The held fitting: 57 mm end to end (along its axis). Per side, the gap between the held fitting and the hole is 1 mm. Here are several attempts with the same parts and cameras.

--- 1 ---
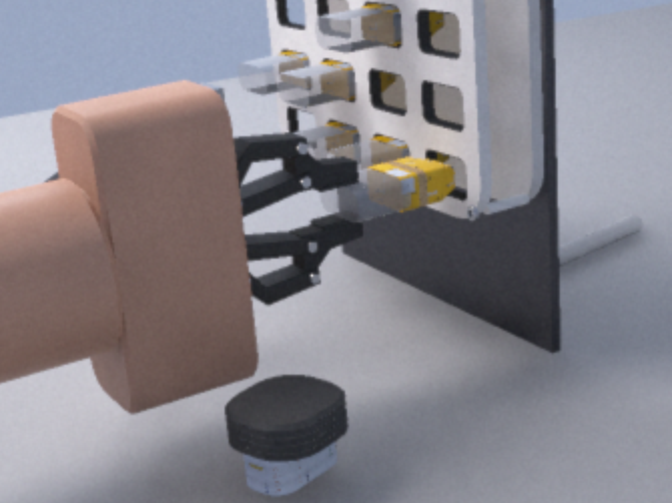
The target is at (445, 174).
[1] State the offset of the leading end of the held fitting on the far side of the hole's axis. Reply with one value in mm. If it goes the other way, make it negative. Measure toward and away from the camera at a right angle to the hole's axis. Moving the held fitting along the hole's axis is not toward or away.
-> 0
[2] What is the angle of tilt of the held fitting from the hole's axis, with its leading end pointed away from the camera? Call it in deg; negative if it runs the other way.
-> 0
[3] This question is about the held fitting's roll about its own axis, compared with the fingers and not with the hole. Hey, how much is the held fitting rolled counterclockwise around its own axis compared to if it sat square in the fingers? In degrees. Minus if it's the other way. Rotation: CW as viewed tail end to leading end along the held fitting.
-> 0
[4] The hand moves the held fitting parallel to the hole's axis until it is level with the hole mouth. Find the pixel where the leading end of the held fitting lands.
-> (446, 173)
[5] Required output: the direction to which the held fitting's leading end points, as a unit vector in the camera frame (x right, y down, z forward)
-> [0.89, -0.26, 0.39]

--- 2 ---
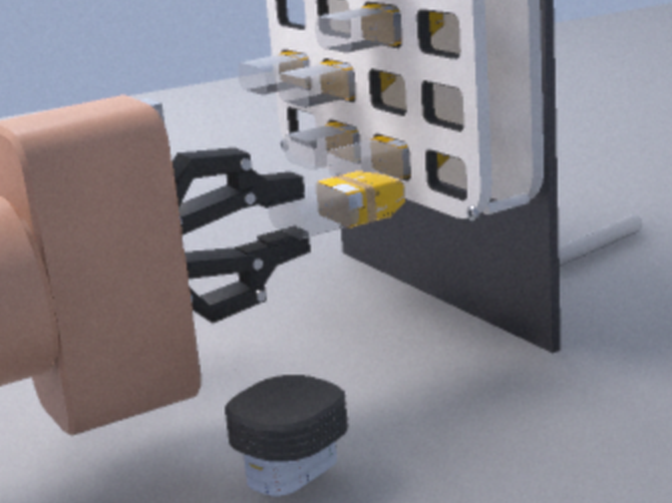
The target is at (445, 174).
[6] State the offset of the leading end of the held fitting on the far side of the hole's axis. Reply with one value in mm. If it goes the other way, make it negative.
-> 0
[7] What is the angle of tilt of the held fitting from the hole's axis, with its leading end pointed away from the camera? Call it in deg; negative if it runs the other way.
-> 0
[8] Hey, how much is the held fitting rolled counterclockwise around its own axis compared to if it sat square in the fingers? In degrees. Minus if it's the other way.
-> 0
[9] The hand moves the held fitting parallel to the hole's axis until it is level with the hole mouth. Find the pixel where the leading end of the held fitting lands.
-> (445, 174)
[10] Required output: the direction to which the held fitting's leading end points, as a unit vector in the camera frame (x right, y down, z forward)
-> [0.89, -0.26, 0.39]

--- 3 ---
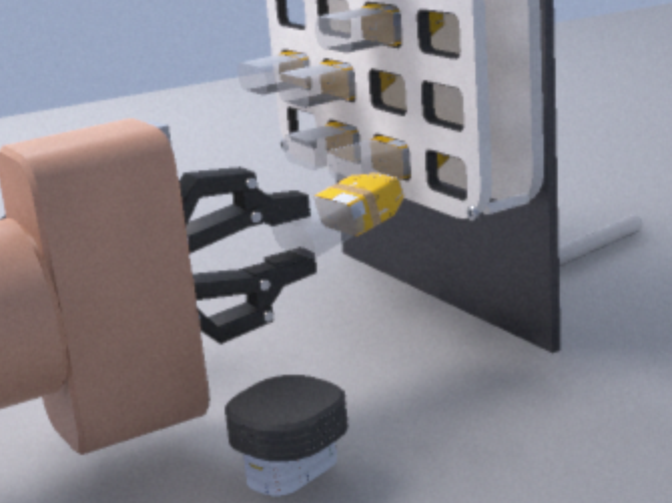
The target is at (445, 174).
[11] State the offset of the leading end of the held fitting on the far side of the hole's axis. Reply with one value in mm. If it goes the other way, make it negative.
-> 6
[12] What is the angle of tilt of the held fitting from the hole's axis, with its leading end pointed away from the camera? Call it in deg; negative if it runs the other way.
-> 1
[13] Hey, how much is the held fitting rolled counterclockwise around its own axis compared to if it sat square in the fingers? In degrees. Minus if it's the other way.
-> 1
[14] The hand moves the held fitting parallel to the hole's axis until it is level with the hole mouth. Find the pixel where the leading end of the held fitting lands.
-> (438, 172)
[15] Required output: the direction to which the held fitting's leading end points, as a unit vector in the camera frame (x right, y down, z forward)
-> [0.80, -0.46, 0.38]

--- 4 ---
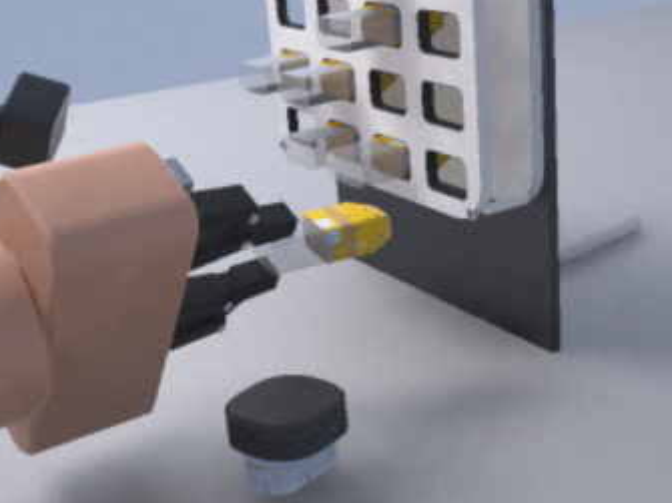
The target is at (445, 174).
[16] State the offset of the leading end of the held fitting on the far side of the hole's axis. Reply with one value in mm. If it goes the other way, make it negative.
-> -9
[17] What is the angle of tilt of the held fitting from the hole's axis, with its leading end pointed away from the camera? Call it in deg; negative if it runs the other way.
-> -9
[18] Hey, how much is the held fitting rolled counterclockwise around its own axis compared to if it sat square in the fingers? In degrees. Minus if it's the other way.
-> 29
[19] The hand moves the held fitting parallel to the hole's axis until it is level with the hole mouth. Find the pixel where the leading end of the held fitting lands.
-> (463, 199)
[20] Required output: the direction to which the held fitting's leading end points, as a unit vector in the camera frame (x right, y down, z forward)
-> [0.94, -0.24, 0.24]

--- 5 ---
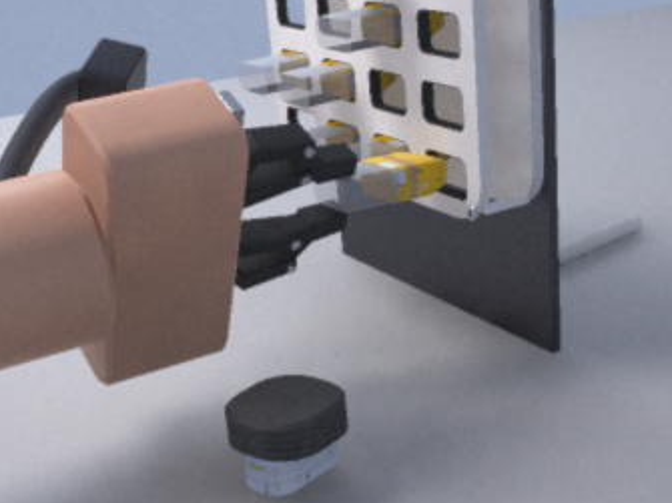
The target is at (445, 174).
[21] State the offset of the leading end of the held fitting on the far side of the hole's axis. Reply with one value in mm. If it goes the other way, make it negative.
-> 5
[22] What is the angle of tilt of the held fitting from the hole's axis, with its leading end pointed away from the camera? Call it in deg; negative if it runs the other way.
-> -2
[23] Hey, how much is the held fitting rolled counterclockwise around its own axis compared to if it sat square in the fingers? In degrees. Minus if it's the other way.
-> 27
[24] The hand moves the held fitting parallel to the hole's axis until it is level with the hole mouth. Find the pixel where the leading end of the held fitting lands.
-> (438, 168)
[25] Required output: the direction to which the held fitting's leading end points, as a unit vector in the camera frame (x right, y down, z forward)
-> [0.91, -0.22, 0.36]

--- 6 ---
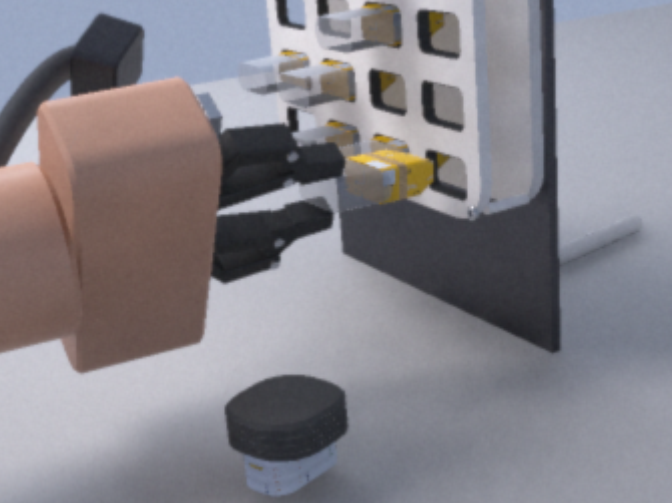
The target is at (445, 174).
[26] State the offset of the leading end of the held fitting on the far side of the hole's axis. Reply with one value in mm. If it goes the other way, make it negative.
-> 1
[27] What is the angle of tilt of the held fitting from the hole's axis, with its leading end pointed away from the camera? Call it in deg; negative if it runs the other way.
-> 4
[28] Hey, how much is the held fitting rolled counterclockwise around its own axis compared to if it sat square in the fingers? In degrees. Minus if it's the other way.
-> 29
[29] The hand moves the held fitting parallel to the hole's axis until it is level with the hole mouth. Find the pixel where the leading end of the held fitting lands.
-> (441, 162)
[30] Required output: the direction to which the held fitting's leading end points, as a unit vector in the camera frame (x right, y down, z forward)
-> [0.86, -0.23, 0.45]

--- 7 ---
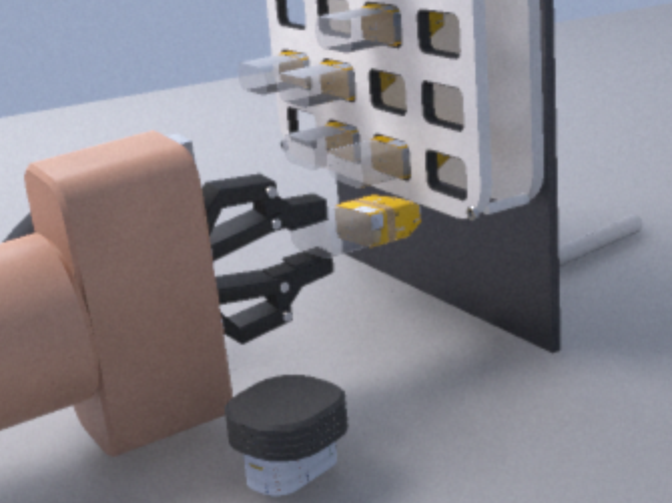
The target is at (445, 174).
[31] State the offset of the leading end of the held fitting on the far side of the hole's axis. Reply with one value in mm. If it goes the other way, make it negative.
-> 21
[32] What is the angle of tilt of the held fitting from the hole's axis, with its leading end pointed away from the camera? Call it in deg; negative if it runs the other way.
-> 5
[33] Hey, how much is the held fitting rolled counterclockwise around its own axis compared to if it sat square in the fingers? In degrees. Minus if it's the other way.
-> 5
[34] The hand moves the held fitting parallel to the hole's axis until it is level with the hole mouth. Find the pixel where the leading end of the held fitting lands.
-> (428, 205)
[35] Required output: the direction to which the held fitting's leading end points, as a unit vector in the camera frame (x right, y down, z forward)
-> [0.85, -0.26, 0.46]

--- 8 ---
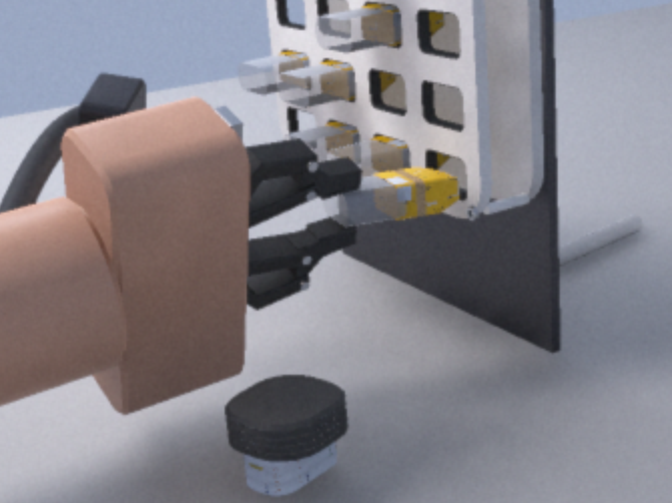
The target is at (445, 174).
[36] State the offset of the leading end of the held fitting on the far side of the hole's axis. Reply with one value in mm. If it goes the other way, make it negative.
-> -7
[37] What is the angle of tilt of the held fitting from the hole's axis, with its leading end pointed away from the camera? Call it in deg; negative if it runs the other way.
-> -9
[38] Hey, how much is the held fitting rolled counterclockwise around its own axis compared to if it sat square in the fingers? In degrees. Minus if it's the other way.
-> 22
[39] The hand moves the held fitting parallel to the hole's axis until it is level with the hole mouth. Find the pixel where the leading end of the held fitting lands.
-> (456, 184)
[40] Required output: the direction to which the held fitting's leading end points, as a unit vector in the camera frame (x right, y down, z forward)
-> [0.96, -0.18, 0.23]
